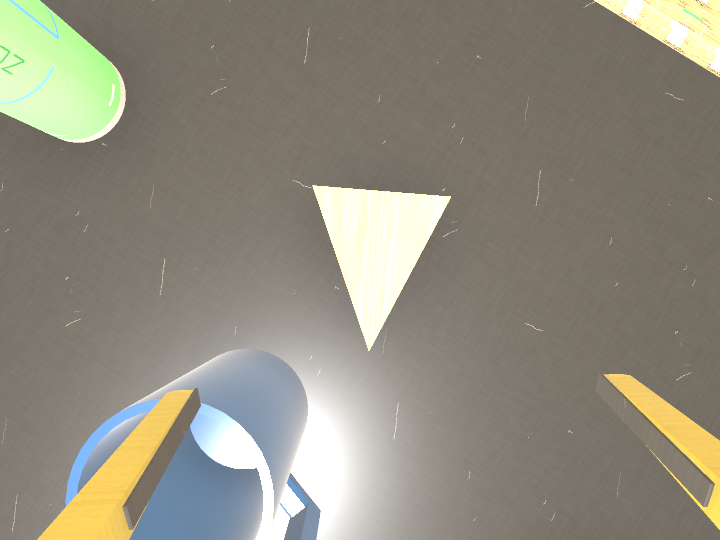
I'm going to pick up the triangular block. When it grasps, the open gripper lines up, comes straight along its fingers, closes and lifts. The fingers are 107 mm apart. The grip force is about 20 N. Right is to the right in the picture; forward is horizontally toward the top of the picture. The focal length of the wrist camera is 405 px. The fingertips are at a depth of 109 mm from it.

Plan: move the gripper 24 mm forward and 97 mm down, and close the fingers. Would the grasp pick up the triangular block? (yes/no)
yes

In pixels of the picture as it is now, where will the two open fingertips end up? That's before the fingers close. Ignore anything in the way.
(274, 292) and (485, 284)

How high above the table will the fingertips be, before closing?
23 mm

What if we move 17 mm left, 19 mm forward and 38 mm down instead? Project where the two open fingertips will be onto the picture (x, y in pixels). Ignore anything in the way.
(194, 313) and (489, 302)

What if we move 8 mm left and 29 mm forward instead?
(171, 289) and (567, 275)

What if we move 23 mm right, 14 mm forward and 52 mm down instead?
(310, 322) and (577, 313)

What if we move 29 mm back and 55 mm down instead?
(252, 428) and (516, 418)

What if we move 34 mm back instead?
(198, 525) and (597, 509)
